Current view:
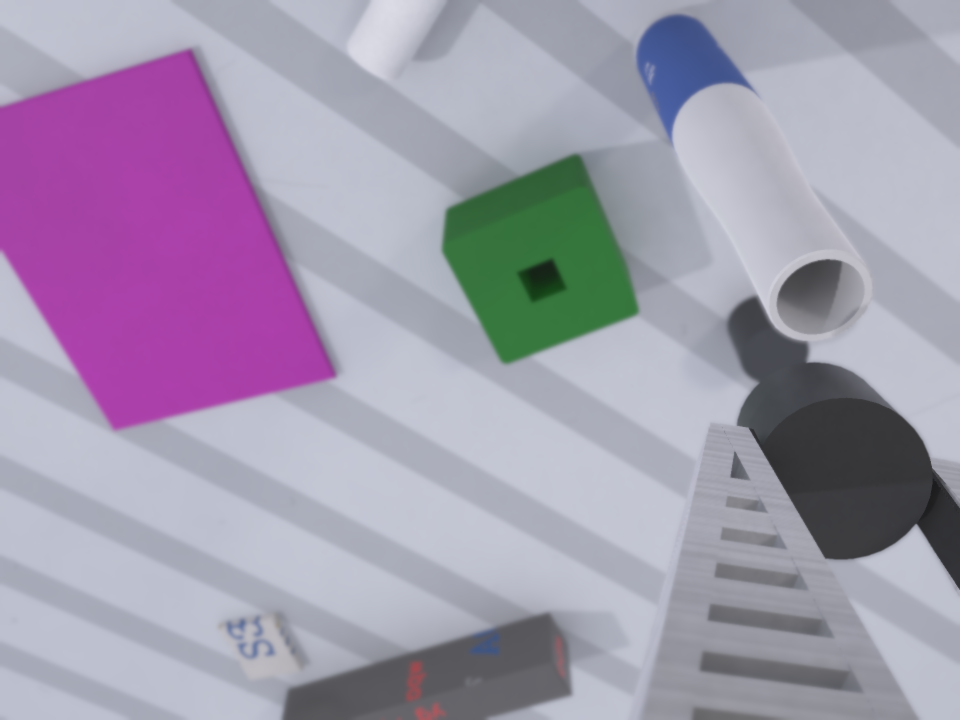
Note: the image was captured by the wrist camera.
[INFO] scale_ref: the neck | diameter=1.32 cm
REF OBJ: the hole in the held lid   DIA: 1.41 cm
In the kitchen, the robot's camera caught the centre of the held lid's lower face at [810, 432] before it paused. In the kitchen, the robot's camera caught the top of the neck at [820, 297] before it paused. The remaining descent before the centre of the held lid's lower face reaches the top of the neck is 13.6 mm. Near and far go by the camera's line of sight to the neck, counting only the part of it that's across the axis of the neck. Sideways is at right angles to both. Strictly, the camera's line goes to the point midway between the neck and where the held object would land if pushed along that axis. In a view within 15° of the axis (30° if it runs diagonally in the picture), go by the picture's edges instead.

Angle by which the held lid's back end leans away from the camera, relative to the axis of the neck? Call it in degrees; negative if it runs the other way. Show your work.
Leading end at [810, 432]
10 mm back along its center line: [827, 458]
If it were straight, that would be at [836, 487]
The difference has a component of 25.0 px towards the camera
At about 6.81 px/mm, that's 25.0 / 6.81 = 3.7 mm
Its back end leans asin(3.7 / 10) = 22° that way, so its leading end points away from the camera
Final answer: -22
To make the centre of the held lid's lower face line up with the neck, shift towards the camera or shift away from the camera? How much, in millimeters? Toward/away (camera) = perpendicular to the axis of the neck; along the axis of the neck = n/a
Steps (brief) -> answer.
Leading end at [810, 432], neck at [820, 297]
Gap along the axis ≈ 13.6 mm
Pushed straight on, it lands at [781, 369]
Its miss has a component of 48.1 px away from the camera
Scale that way ≈ 6.34 px/mm
Offset = 48.1 / 6.34 = 7.6 mm
Final answer: 7.6 mm towards
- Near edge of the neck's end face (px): [800, 257]
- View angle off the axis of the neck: 34°
